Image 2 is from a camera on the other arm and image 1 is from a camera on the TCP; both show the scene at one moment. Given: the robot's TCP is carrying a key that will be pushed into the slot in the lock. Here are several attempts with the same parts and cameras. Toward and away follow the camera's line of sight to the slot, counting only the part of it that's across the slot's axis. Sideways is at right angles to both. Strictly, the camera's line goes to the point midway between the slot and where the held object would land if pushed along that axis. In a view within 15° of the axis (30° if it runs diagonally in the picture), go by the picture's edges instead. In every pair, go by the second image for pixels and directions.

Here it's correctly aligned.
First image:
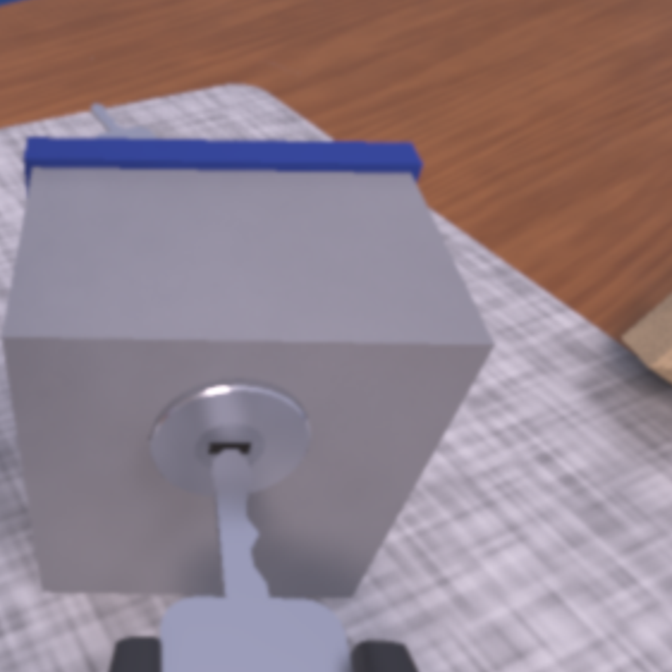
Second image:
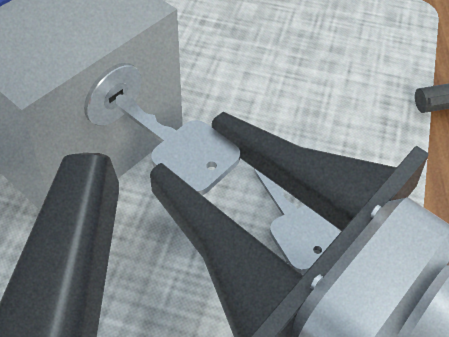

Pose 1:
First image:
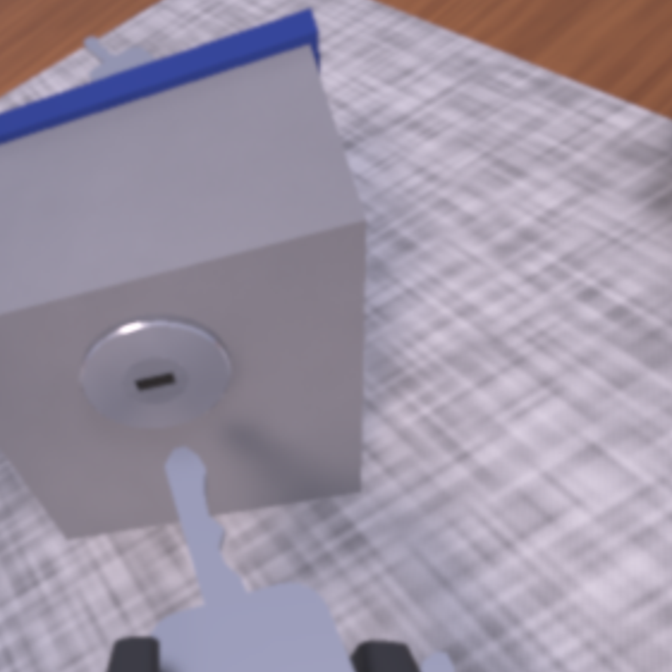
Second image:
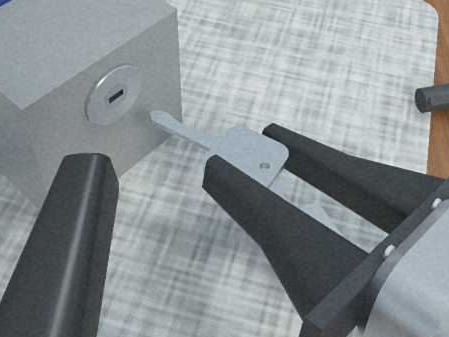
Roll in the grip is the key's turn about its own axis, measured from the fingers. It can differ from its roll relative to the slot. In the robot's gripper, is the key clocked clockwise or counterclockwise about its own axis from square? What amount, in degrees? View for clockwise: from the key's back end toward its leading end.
Counterclockwise, 15°
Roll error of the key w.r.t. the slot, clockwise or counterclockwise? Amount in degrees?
Clockwise, 3°
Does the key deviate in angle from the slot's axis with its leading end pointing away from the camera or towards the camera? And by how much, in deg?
Towards, 4°
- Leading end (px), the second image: (151, 113)
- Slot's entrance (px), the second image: (116, 96)

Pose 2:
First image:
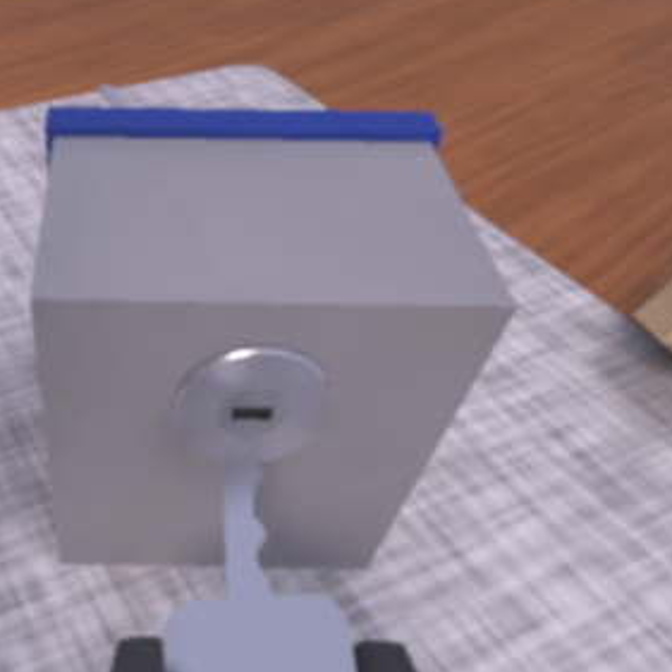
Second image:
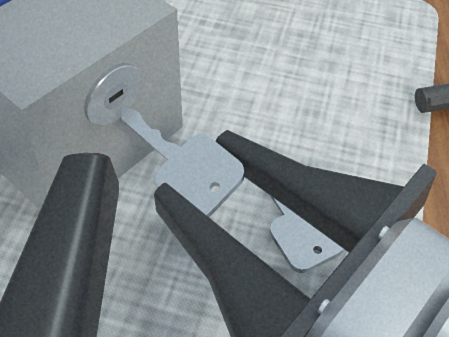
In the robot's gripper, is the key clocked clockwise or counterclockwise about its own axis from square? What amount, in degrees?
Counterclockwise, 14°
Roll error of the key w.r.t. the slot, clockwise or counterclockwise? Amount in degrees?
Counterclockwise, 14°
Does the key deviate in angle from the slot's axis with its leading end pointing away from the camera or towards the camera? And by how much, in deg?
0°
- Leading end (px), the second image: (124, 110)
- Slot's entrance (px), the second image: (116, 96)

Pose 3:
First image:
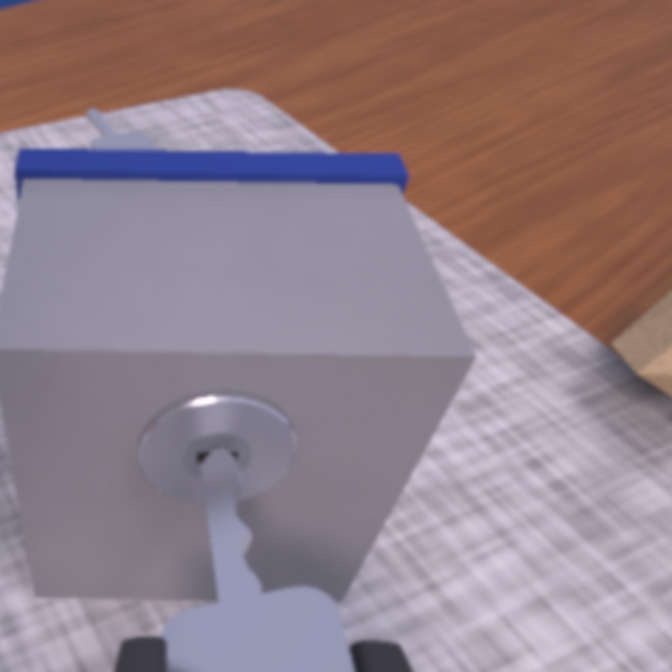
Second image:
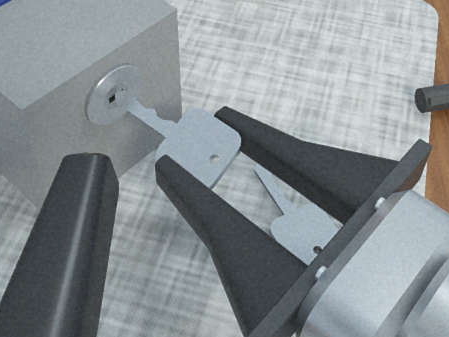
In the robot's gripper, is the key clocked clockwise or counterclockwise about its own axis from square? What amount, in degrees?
Counterclockwise, 22°
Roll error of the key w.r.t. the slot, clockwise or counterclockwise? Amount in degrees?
Counterclockwise, 22°
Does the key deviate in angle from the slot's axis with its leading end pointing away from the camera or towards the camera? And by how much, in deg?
Towards, 1°
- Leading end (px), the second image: (117, 93)
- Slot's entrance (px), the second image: (116, 96)

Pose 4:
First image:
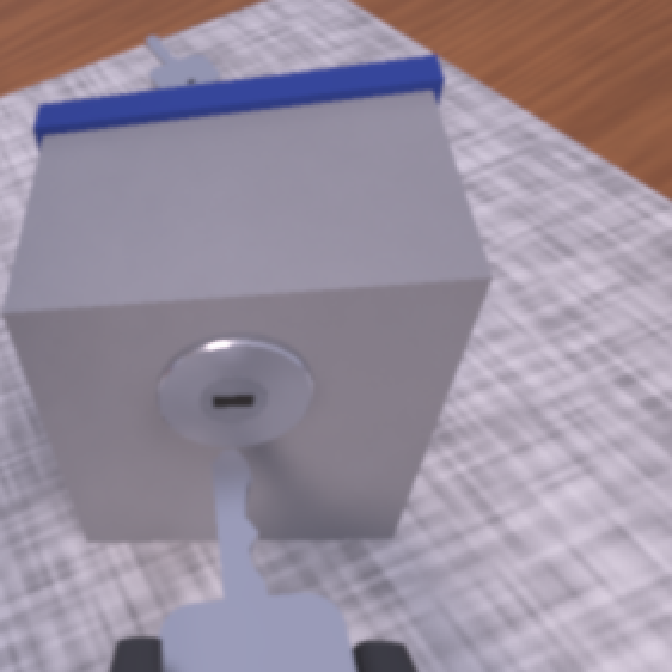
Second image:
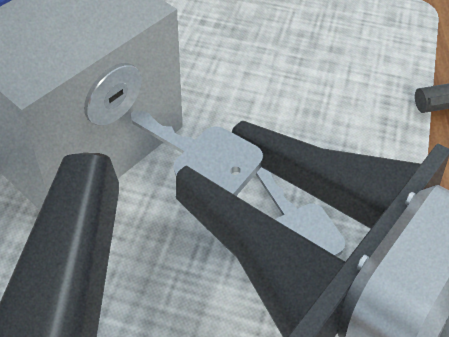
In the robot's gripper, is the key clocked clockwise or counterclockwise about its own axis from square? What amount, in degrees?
Counterclockwise, 12°
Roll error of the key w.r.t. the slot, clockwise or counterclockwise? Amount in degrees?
Counterclockwise, 4°
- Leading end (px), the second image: (133, 113)
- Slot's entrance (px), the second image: (116, 96)

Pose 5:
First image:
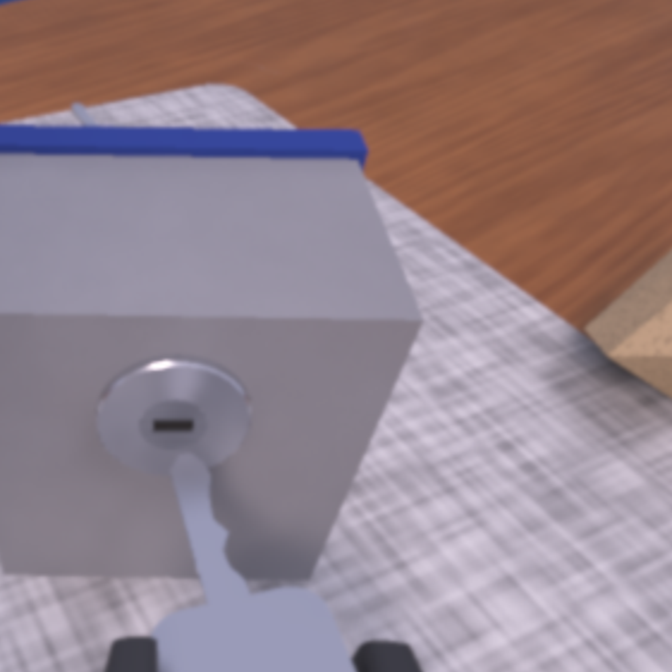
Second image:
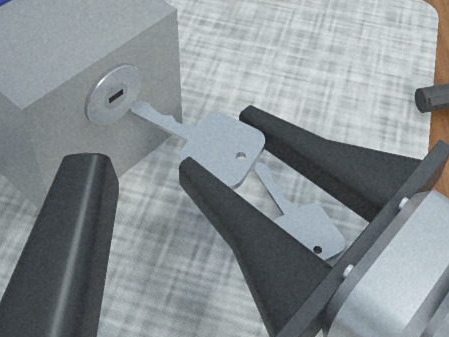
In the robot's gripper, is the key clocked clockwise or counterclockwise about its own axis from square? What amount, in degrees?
Counterclockwise, 10°
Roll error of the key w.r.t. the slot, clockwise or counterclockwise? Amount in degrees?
Counterclockwise, 10°
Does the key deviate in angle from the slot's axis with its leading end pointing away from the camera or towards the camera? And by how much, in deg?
Towards, 4°
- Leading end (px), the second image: (131, 104)
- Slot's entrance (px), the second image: (116, 96)
